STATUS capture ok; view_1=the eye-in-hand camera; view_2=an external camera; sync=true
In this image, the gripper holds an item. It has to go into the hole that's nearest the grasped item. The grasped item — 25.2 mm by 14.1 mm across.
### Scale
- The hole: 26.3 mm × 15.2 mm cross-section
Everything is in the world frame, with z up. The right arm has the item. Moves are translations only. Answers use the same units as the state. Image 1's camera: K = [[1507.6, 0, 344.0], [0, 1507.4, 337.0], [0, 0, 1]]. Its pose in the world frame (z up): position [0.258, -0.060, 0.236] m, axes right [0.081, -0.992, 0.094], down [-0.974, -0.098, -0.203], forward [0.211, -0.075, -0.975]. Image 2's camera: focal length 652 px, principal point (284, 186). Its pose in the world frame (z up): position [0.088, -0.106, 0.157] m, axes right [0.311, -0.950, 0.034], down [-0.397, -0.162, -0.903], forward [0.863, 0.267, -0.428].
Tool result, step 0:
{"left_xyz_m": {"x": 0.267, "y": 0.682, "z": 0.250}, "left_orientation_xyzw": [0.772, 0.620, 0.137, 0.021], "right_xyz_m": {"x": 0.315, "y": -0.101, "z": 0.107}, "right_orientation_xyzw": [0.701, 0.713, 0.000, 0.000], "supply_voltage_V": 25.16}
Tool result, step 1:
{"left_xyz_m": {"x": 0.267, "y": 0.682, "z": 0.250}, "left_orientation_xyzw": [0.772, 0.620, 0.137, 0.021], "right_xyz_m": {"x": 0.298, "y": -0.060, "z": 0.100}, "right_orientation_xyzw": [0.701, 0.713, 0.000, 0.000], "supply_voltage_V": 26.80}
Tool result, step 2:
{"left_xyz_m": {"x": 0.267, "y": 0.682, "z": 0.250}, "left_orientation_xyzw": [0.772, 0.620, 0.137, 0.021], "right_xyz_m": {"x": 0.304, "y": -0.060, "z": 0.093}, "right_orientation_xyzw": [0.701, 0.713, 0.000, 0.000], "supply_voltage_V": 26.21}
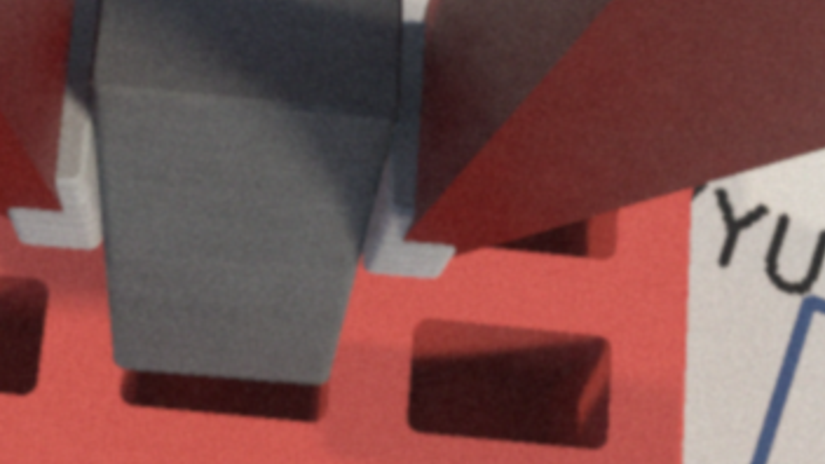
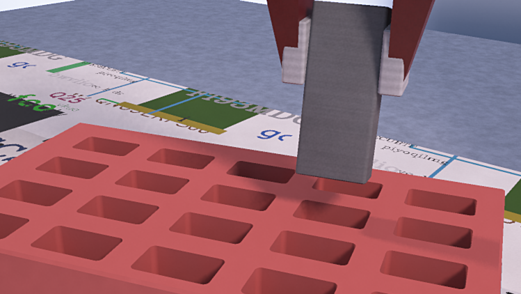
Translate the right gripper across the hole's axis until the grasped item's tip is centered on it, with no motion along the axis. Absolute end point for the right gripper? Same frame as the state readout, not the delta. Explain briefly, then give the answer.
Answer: Now at {"x": 0.304, "y": -0.060, "z": 0.093}
Move by {"x": -0.001, "y": -0.001, "z": 0.000}
x: 0.304 - 0.001 = 0.303
y: -0.060 - 0.001 = -0.061
z: 0.093 + 0.000 = 0.093
=> {"x": 0.303, "y": -0.061, "z": 0.093}
